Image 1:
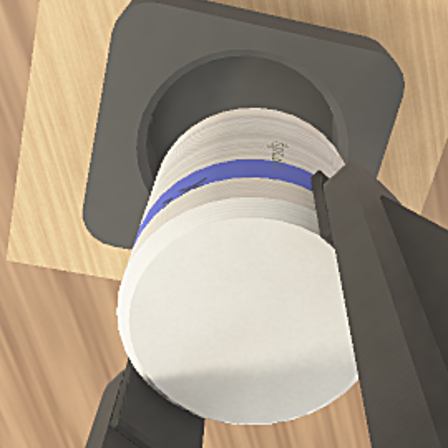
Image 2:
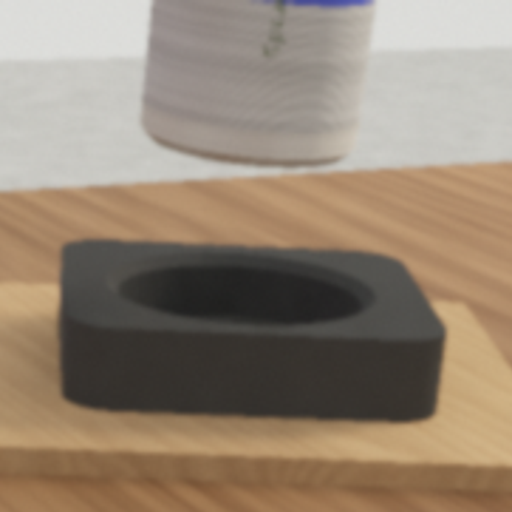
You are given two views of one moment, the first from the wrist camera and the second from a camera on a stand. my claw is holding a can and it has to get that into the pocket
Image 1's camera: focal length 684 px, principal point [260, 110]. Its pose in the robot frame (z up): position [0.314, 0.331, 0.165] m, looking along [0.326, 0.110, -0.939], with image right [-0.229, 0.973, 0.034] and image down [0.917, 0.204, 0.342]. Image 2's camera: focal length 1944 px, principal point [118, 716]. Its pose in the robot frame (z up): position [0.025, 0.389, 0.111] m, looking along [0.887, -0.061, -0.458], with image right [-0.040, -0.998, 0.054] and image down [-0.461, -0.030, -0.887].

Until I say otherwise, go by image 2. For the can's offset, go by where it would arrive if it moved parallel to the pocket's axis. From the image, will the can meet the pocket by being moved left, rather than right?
No
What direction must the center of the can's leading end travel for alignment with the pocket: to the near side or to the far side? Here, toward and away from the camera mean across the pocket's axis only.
far side
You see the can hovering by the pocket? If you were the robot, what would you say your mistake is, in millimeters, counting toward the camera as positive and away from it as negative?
+2 mm
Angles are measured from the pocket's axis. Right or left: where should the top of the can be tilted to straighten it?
left
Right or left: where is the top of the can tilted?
right
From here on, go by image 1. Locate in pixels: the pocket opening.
[243, 152]
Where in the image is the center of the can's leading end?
[253, 196]
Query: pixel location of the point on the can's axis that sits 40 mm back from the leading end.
[251, 321]
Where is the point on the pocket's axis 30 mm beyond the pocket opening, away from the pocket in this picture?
[244, 214]
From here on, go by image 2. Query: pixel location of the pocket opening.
[240, 286]
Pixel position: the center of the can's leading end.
[246, 145]
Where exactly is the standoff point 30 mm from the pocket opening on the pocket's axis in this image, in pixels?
[255, 117]
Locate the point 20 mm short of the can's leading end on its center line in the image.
[260, 25]
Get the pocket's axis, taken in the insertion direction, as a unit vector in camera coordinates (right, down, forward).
[-0.05, 0.89, 0.46]
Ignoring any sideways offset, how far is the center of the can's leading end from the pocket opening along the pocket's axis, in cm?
2.6 cm
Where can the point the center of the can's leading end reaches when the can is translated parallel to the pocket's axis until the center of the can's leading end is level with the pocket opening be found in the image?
[234, 289]
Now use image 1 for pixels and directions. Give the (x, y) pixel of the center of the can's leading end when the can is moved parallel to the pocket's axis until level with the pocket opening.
[250, 145]
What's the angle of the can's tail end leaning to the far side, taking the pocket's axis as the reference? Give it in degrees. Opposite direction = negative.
-1
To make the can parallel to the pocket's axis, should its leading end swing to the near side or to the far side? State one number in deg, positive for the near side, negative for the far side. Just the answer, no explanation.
1
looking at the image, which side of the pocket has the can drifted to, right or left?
right
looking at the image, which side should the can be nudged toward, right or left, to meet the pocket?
left
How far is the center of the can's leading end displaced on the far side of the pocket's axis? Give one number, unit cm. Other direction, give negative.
-0.2
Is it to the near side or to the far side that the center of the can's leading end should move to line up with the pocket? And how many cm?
far side, 0.2 cm
